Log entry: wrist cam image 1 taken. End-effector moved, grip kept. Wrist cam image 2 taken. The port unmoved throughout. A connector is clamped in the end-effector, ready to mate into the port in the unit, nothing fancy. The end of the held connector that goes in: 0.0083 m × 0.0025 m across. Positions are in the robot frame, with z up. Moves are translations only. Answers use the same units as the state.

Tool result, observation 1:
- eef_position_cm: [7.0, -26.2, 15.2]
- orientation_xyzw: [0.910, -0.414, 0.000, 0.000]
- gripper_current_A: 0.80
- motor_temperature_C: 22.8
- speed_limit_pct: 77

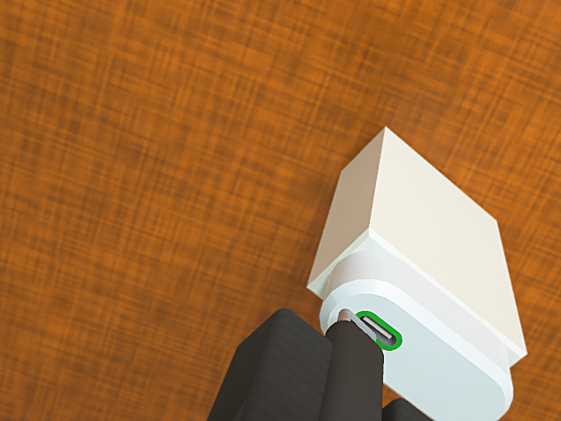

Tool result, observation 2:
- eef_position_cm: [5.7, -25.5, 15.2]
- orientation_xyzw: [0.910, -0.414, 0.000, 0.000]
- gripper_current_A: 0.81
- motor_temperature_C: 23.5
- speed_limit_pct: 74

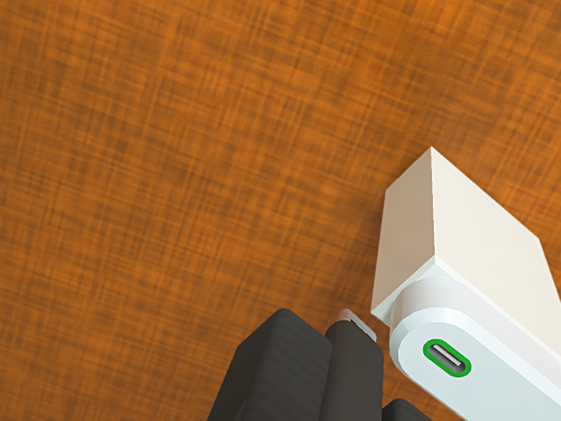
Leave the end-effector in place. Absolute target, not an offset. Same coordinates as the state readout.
[5.7, -25.5, 15.2]
